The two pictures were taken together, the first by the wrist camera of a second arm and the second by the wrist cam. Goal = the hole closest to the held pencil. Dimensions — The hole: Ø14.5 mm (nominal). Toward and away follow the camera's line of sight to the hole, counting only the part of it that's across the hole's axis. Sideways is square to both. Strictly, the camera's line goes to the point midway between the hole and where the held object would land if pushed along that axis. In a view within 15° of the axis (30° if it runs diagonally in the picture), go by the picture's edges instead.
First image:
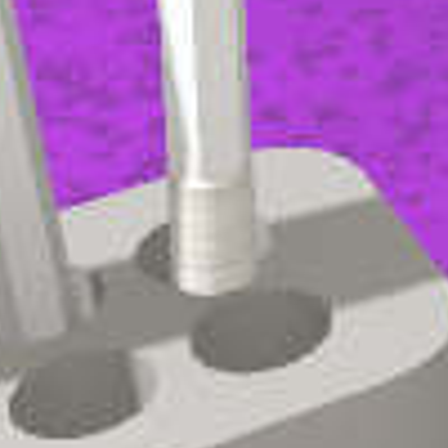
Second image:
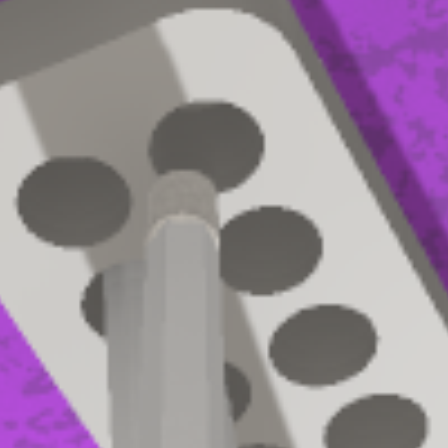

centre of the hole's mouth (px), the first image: (261, 330)
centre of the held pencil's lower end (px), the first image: (215, 281)
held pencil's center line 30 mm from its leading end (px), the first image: (203, 23)
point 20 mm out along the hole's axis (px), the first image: (233, 169)
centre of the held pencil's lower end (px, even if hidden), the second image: (183, 195)
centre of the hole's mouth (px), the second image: (206, 148)
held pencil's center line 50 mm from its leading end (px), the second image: (182, 405)
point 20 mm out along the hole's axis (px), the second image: (219, 231)
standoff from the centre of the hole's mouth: 4.4 mm
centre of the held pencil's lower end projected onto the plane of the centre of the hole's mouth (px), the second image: (180, 178)
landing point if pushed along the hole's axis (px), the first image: (221, 315)

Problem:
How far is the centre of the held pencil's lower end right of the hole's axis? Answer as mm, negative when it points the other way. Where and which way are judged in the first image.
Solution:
-3.6

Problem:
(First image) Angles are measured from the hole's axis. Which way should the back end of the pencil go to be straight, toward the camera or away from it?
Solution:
Toward the camera, by 2.5°.

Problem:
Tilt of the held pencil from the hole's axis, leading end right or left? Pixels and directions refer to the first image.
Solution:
left

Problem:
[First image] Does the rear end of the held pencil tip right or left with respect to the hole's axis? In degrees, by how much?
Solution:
right, 6.3 degrees

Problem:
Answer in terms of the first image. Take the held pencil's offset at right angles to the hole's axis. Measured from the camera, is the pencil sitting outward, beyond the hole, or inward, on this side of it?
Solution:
Outward

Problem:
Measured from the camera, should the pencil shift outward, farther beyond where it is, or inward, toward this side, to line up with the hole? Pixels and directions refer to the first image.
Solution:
Inward
